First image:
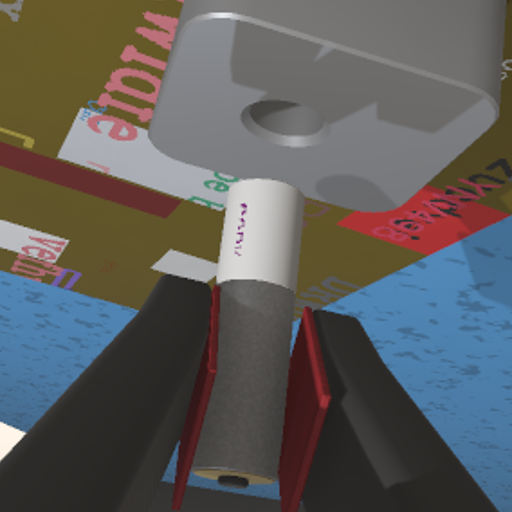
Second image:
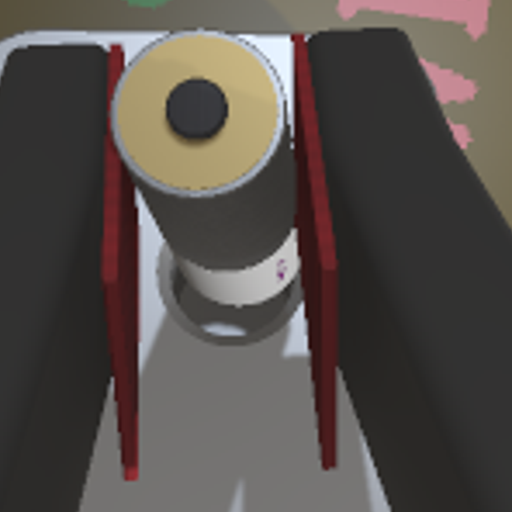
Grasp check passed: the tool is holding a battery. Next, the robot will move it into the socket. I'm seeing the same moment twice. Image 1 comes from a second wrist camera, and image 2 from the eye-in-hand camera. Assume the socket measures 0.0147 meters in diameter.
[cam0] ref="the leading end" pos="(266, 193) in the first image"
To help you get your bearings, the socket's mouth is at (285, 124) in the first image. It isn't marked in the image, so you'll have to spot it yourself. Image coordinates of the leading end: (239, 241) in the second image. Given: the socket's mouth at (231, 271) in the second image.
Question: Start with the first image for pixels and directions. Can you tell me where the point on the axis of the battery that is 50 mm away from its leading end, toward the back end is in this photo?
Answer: (233, 477)
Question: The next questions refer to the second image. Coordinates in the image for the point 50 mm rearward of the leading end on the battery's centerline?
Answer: (197, 111)
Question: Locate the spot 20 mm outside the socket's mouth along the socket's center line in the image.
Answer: (231, 232)
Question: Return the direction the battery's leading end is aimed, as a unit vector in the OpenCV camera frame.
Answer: [0.07, 0.23, 0.97]
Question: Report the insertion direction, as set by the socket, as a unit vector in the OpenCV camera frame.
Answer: [0.00, 0.25, 0.97]
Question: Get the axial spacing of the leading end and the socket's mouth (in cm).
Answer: 1.52 cm
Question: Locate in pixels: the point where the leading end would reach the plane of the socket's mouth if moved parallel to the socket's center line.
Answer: (239, 270)
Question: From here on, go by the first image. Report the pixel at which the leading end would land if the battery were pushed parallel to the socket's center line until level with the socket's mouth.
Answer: (280, 123)
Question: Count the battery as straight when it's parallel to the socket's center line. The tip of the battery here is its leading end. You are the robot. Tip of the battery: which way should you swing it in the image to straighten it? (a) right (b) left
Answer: a
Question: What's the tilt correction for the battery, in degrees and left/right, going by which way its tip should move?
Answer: 4° right
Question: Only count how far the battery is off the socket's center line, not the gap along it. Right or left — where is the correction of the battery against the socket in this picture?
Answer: Right
